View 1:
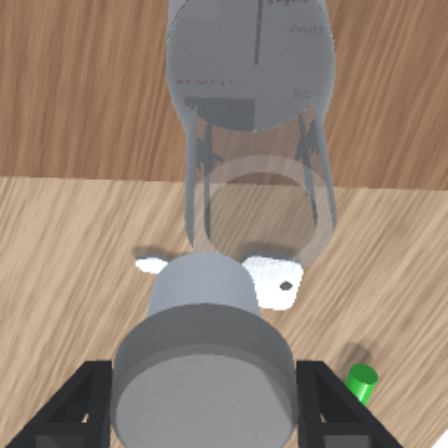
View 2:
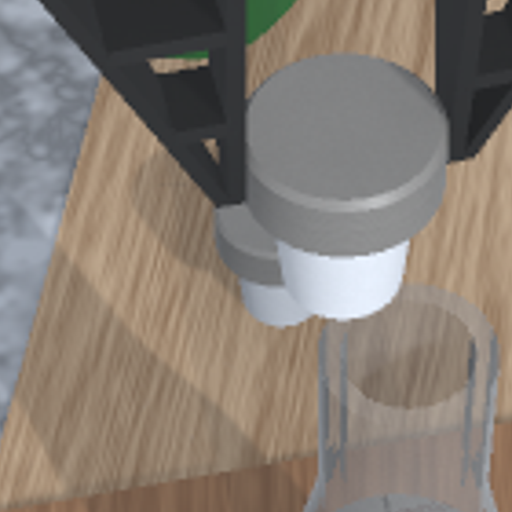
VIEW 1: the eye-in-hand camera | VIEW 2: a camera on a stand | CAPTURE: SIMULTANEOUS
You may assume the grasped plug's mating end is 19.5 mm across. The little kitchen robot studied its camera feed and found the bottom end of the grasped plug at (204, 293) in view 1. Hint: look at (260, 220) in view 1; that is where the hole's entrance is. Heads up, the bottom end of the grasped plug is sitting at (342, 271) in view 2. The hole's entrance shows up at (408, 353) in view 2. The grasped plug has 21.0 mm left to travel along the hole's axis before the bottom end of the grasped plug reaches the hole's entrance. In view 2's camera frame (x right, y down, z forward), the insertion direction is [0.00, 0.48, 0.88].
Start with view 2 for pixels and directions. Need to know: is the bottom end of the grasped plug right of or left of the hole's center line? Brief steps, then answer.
Leading end at (342, 271), hole at (408, 353)
Gap along the axis ≈ 21.0 mm
Pushed straight in, it lands at (342, 365)
Its miss has a component of 66.1 px left
Scale that way ≈ 6.77 px/mm
Offset = 66.1 / 6.77 = 9.8 mm
So: left

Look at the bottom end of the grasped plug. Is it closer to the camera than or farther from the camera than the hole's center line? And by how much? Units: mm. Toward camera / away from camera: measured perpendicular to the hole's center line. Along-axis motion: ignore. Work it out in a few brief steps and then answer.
View 2: leading end at (342, 271), hole at (408, 353)
View 1: leading end at (204, 293), hole at (260, 220)
Let g be the gap along the axis, d the offset away from view 2's camera, and s the offset to the right in view 2
s ≈ -9.8 mm
In view 2 it looks 11.0 mm out along the axis: 0.62 g + 0.78 d + 0.02 s = 11.0
In view 1 it looks 11.0 mm out along the axis: 0.57 g - 0.77 d + 0.29 s = 11.0
Solving: g = 21.1 mm, d = -2.4 mm
So: closer, 2.4 mm

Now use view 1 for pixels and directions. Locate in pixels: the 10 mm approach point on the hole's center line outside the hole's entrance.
(262, 254)

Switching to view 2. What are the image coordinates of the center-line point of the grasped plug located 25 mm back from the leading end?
(343, 145)

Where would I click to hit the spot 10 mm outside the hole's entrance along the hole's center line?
(410, 310)

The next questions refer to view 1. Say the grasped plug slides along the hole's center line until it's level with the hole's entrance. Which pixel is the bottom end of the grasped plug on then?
(204, 219)

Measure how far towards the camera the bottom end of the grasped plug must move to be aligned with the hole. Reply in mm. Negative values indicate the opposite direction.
-0.7
